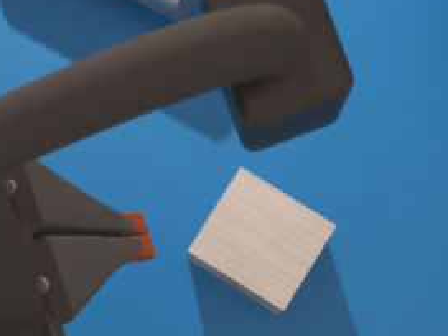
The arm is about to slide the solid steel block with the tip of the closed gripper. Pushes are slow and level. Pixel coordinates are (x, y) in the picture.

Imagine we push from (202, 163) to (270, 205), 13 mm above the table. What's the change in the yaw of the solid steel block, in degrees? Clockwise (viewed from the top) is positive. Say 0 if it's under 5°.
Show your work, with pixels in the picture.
In the picture, it goes mostly right.
The center of mass is at (259, 242).
The push's line passes above the center of mass.
Pushing right, above the center of mass, turns it clockwise.
Answer: 31
